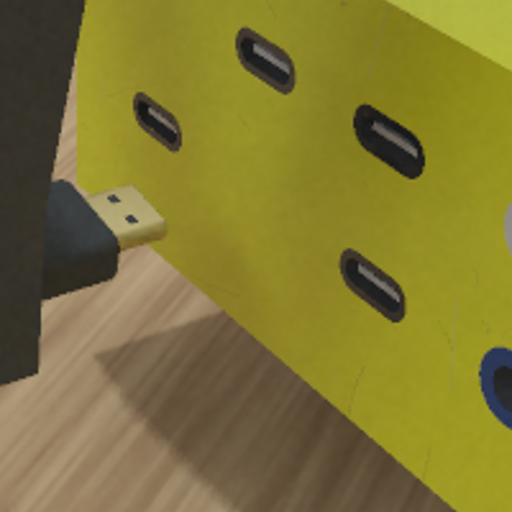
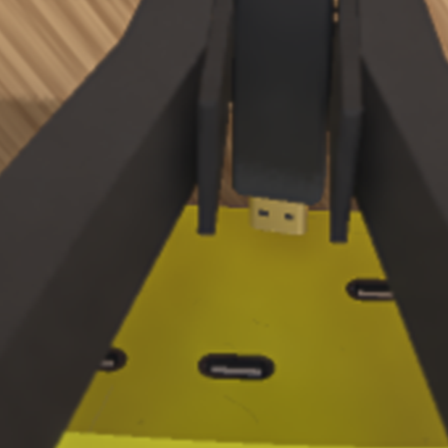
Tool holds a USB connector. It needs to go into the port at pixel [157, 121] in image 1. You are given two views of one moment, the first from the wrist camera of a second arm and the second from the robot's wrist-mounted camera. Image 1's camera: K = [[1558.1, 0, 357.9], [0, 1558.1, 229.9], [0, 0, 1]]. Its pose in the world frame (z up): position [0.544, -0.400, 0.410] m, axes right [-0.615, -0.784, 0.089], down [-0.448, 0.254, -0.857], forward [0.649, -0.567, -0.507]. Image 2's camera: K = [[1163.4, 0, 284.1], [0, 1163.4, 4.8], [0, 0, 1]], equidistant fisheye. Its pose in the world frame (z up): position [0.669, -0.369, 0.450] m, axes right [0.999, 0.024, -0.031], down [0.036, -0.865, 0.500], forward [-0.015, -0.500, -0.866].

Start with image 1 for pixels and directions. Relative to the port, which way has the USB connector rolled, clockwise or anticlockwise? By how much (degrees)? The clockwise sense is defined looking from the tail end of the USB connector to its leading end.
10 degrees clockwise
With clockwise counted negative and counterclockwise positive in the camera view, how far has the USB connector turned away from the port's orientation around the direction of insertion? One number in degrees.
-10°
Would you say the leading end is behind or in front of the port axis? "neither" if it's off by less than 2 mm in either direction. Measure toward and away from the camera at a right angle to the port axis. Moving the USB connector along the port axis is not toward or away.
in front
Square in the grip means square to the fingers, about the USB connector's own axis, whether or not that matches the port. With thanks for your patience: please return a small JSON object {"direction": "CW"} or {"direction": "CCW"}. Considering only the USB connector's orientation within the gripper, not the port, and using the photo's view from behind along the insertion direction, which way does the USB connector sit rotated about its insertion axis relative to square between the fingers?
{"direction": "CW"}
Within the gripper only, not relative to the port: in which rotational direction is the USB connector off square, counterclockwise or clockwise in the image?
Clockwise
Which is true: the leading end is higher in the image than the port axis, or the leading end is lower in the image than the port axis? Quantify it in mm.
9 mm lower
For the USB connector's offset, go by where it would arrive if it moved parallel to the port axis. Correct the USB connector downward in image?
No
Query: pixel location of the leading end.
(148, 210)
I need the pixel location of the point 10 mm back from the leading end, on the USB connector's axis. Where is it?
(64, 234)
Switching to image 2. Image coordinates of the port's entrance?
(381, 290)
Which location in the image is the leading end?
(277, 227)
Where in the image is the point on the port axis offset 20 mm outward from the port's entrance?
(392, 183)
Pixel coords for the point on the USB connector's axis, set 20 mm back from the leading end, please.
(281, 111)
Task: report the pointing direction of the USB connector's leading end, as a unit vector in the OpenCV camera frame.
[-0.02, 0.87, 0.50]
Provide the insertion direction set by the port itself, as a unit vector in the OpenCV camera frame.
[-0.02, 0.87, 0.50]
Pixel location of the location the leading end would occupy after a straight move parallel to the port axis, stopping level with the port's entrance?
(276, 281)
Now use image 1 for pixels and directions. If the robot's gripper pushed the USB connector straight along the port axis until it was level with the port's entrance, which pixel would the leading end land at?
(231, 187)
